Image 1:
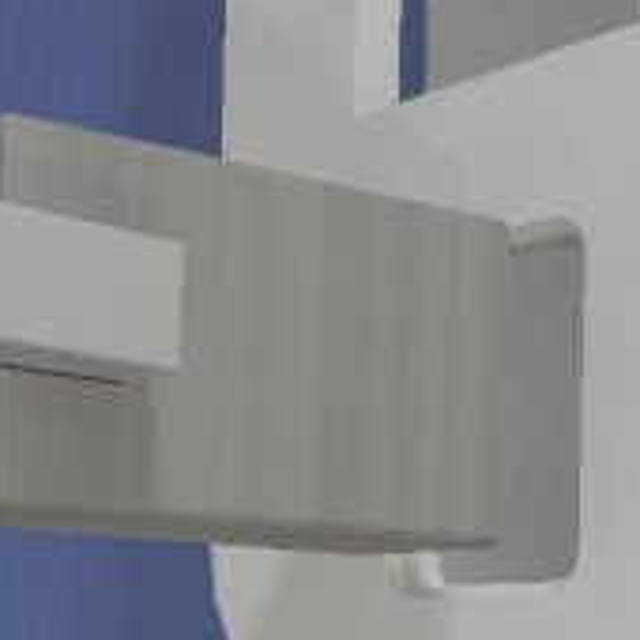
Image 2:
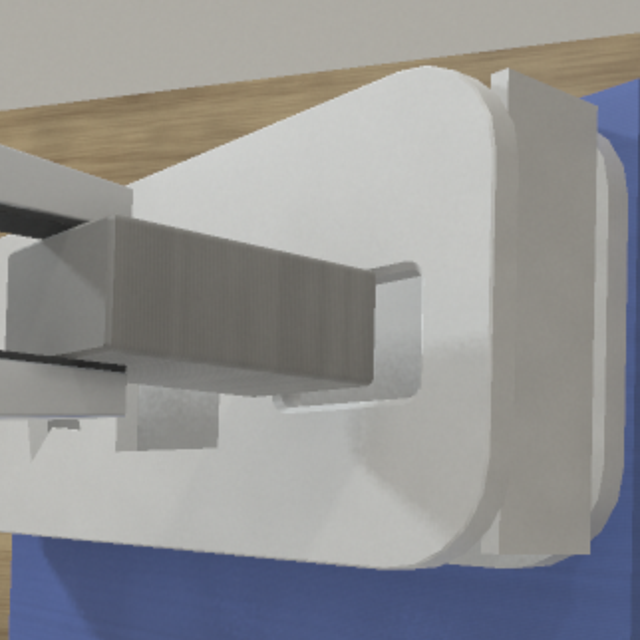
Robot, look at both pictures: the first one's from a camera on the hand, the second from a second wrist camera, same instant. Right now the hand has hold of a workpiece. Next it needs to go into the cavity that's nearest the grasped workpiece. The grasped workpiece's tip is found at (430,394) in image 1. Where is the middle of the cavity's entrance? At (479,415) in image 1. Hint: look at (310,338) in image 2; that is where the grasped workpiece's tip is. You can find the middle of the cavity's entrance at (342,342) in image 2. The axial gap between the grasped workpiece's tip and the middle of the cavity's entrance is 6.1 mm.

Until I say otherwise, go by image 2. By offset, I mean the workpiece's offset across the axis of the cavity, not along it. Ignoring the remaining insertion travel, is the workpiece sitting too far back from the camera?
Yes.
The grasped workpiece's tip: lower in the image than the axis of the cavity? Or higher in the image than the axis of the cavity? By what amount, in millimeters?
0 mm
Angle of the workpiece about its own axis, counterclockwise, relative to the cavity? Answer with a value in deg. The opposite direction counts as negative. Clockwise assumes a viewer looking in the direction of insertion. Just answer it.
0
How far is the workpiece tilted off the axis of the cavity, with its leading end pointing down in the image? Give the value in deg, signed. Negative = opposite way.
0
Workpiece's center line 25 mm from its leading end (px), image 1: (207,362)
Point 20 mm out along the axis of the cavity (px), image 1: (310,392)
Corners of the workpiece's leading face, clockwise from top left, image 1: (367,261), (507,227), (500,540), (360,549)
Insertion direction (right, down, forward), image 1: [0.85, 0.03, 0.52]
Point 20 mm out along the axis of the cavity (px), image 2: (253,327)
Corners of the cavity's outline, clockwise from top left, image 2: (279,295), (417,265), (414,396), (276,407)
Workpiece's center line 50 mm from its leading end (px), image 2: (55,297)
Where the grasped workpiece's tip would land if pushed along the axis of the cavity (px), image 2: (336,342)
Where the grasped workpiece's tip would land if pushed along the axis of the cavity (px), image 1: (479,401)
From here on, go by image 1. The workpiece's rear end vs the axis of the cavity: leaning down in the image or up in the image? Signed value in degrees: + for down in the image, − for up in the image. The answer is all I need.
0
